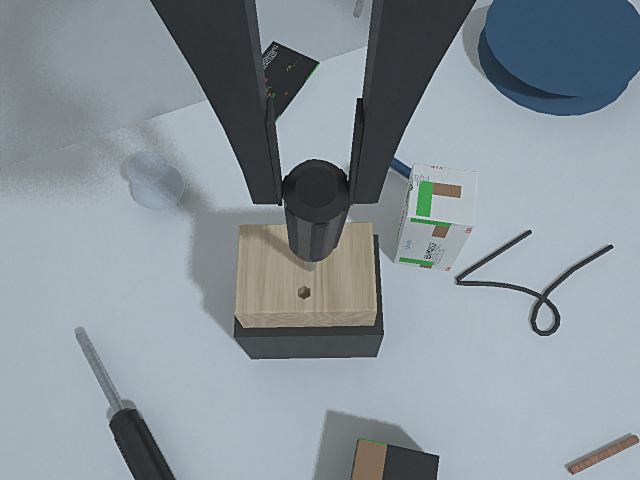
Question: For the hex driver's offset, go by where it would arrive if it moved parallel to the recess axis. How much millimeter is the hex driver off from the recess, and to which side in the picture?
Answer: 4.8 mm to the right

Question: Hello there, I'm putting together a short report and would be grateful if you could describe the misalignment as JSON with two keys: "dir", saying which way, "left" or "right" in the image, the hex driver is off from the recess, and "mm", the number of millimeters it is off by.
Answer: {"dir": "right", "mm": 4.8}

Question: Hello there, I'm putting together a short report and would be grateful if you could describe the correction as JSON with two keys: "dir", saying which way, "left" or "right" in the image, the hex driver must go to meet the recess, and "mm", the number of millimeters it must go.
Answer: {"dir": "left", "mm": 4.8}

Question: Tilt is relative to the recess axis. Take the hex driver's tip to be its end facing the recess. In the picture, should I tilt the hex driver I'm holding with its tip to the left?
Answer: No

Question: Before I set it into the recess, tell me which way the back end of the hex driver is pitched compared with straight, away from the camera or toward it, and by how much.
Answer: Toward the camera by 12°

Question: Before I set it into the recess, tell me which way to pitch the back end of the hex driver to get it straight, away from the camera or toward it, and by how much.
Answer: Away from the camera by 12°

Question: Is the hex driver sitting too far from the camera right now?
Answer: Yes

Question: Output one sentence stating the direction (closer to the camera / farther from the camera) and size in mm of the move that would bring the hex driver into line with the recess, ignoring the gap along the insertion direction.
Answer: Move it 10.1 mm closer to the camera.

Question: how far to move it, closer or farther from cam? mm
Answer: closer, 10.1 mm
